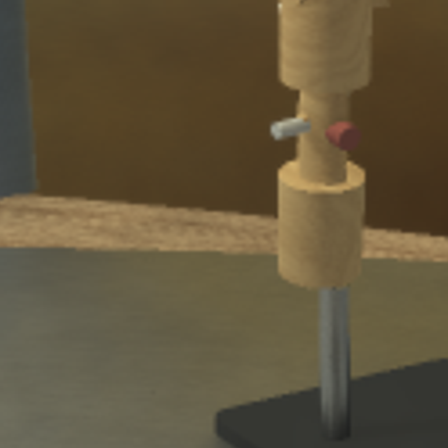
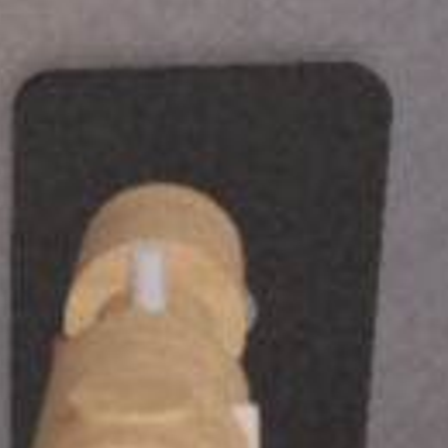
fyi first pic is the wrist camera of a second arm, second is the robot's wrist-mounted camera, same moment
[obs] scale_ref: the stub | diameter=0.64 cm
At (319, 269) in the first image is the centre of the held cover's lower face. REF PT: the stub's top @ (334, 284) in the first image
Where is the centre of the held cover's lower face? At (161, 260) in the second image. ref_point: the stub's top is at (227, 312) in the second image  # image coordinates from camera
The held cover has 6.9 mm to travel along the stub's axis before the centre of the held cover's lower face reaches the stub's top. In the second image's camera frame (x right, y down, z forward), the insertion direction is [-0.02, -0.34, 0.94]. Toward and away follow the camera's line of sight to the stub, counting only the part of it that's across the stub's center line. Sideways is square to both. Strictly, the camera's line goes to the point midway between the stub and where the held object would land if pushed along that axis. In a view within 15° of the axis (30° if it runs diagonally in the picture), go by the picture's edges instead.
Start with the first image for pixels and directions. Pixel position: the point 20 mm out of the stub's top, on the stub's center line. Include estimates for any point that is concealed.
(332, 192)
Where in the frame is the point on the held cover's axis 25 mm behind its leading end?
(322, 156)
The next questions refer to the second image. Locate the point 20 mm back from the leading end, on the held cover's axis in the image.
(155, 321)
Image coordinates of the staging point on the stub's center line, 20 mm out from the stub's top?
(269, 391)
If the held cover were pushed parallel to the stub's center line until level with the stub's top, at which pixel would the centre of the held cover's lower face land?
(149, 237)
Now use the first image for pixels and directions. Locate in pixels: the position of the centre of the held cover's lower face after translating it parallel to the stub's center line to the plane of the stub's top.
(319, 302)
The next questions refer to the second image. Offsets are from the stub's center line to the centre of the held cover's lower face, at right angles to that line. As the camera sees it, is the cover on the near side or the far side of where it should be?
the near side
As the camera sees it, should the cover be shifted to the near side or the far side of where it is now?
the far side
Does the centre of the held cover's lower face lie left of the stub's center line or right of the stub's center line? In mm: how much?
3.8 mm left
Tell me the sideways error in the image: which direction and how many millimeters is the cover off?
Left, 3.8 mm
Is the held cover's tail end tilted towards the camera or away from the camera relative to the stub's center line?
towards
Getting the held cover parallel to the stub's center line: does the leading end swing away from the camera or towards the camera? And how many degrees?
9.4° towards
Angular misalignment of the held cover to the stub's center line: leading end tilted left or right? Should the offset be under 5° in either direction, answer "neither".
right
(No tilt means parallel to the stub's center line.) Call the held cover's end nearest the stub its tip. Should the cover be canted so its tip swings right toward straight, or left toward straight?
Left
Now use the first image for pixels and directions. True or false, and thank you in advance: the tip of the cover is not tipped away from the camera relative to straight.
False
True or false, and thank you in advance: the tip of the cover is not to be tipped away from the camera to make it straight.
True
